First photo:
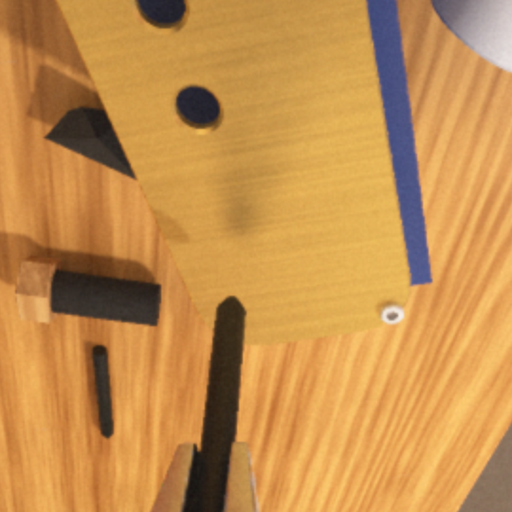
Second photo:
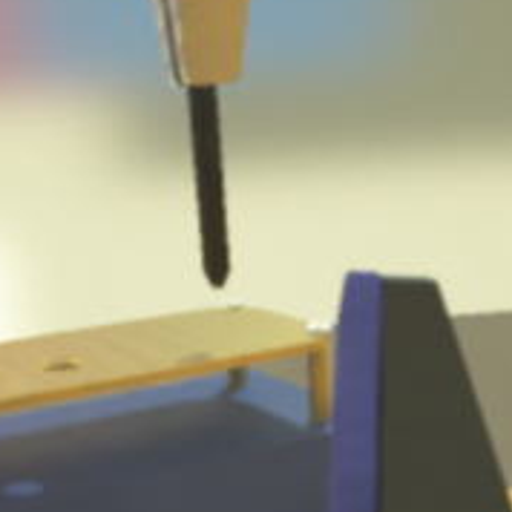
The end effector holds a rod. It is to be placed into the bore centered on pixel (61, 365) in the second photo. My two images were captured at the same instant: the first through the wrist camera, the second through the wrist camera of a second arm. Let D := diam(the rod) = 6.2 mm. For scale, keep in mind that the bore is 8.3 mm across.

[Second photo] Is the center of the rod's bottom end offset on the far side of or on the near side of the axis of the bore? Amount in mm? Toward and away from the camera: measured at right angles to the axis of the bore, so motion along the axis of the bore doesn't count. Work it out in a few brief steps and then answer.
The second photo: tip at (218, 288), bore at (61, 365)
The first photo: tip at (232, 300), bore at (197, 110)
Let g be the gap along the axis, d the offset away from the second photo's camera, and s the offset to the right in the second photo
s ≈ 34.3 mm
In the second photo it looks 13.1 mm out along the axis: 0.97 g + 0.23 d - 0.02 s = 13.1
In the first photo it looks 14.8 mm across the axis (right is positive): 0.99 d + 0.13 s = 14.8
Solving: g = 11.7 mm, d = 10.4 mm
Final answer: 10.4 mm to the far side

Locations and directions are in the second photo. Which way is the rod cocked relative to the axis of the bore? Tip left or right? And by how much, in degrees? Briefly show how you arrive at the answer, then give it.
Tip at (218, 288)
30 mm back along its center line: (206, 144)
If it were straight, that would be at (209, 144)
The difference has a component of 2.6 px left
At about 4.83 px/mm, that's 2.6 / 4.83 = 0.5 mm
Its back end leans asin(0.5 / 30) = 1° that way, so its tip points right
Final answer: 1 degree right

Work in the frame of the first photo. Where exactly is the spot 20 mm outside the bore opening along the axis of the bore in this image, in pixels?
(184, 171)

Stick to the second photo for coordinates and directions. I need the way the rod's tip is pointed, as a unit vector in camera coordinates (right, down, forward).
[0.08, 0.96, 0.28]

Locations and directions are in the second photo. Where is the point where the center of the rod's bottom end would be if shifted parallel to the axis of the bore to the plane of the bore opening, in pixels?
(221, 341)

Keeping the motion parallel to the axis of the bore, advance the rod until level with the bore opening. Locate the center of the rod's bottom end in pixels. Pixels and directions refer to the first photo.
(236, 264)
